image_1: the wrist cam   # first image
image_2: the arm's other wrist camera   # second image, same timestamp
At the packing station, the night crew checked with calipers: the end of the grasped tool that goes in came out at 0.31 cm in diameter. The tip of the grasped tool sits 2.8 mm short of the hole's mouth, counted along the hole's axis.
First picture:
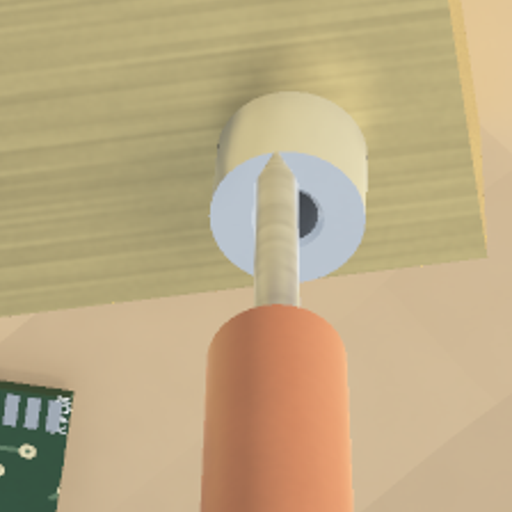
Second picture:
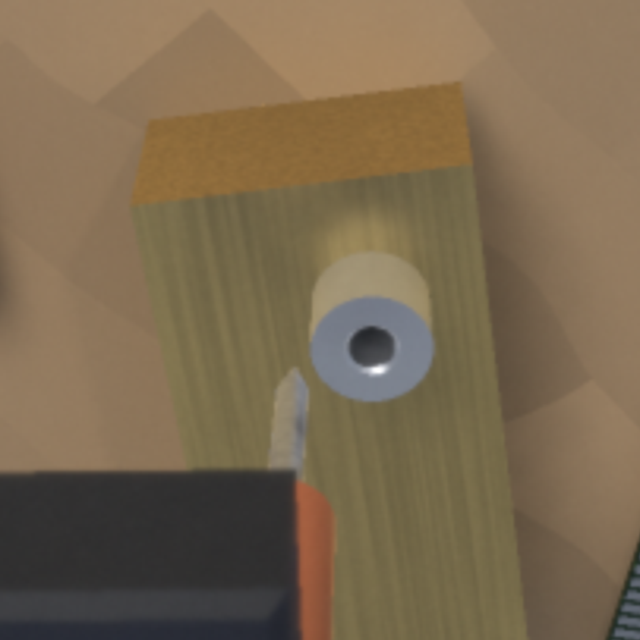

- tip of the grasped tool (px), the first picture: [276, 154]
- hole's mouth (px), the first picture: [287, 218]
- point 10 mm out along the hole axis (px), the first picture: [282, 292]
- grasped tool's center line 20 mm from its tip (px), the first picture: [276, 305]
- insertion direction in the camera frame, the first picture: [-0.01, -0.51, 0.86]
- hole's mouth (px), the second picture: [372, 349]
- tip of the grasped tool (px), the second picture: [294, 369]
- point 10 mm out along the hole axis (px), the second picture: [373, 405]
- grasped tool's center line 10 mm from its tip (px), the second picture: [290, 422]
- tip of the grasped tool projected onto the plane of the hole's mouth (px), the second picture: [295, 354]
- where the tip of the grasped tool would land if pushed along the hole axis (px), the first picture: [278, 134]
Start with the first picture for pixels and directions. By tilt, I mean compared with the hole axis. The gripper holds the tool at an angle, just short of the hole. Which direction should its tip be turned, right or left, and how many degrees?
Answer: Right, 2 degrees
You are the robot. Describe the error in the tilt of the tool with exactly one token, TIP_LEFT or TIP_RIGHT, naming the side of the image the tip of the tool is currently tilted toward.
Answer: TIP_LEFT
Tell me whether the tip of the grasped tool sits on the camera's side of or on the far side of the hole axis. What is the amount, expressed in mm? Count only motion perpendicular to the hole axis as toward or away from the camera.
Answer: 7.3 mm to the camera's side
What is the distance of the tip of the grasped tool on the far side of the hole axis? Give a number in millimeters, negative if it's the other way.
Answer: -7.3
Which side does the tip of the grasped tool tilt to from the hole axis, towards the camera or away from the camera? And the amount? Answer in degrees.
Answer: 1° away
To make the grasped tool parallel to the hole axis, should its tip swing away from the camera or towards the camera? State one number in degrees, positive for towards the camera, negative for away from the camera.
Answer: 1
